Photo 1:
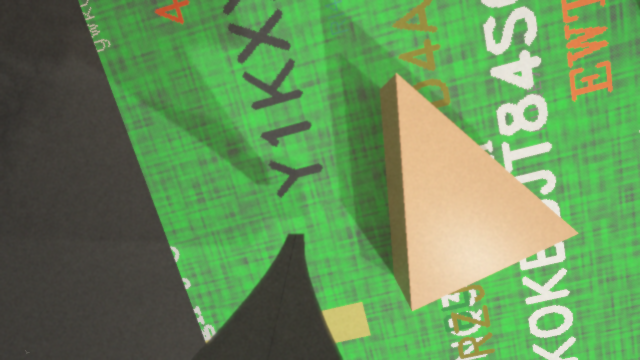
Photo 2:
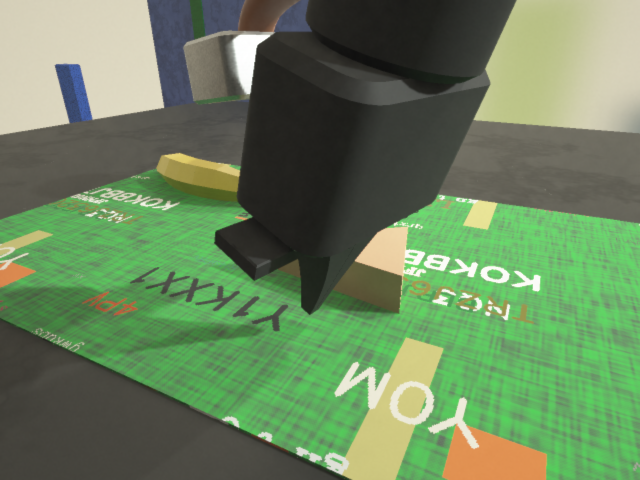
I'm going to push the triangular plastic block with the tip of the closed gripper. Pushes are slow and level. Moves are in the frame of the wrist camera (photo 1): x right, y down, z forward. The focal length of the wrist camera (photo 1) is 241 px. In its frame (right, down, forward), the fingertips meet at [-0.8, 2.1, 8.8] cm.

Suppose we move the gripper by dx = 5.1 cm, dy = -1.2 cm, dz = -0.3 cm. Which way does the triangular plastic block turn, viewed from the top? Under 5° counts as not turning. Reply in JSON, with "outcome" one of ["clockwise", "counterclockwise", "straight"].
{"outcome": "straight"}
